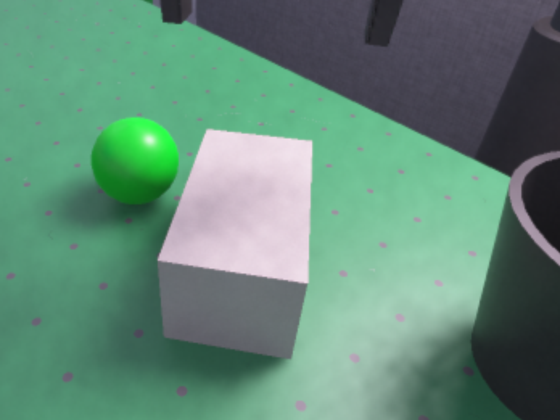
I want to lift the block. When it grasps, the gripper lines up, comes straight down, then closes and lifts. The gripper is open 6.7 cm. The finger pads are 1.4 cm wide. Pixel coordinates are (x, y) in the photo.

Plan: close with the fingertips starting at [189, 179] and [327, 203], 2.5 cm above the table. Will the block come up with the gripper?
Yes
